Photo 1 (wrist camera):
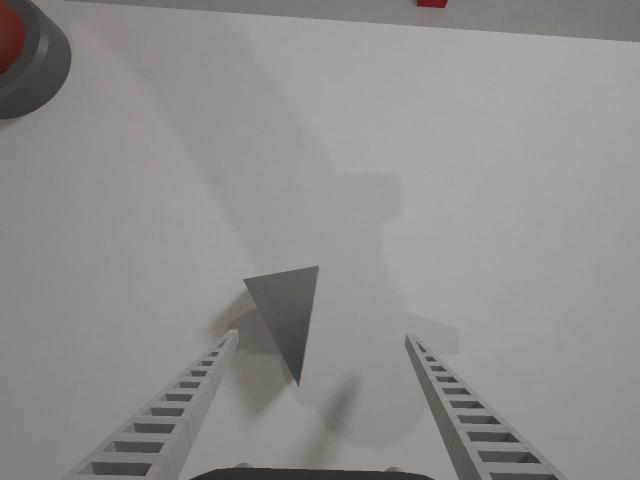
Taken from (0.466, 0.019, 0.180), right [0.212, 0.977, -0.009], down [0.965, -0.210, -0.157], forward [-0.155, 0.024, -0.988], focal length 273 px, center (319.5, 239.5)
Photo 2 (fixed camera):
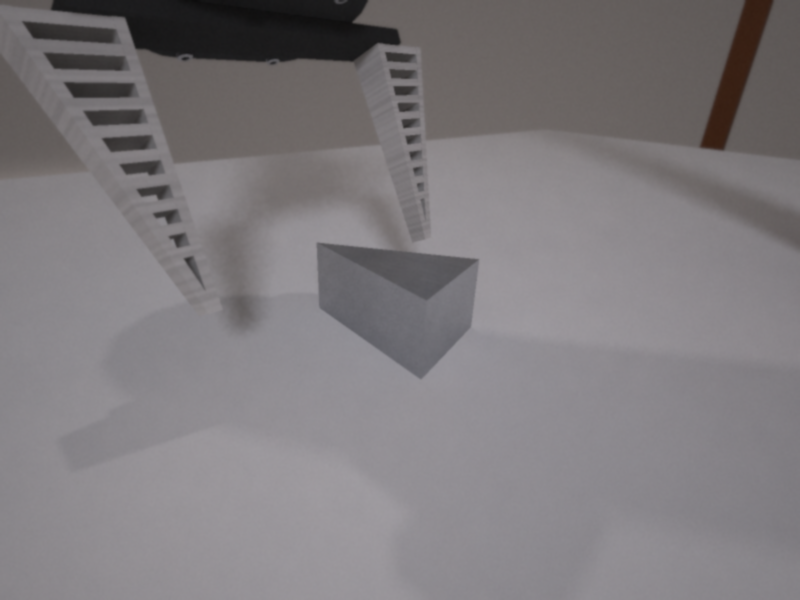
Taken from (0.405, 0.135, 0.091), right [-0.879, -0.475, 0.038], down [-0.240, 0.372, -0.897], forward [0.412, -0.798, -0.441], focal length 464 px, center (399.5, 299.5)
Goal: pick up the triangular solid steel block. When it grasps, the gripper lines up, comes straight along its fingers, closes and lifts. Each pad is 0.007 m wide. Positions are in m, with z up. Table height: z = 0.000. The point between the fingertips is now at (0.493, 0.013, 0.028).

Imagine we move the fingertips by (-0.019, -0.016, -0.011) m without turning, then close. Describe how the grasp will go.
It's held firmly, and lifts cleanly.

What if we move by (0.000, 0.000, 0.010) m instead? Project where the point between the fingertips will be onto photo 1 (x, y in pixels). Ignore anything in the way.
(321, 341)

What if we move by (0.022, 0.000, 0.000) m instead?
(330, 381)
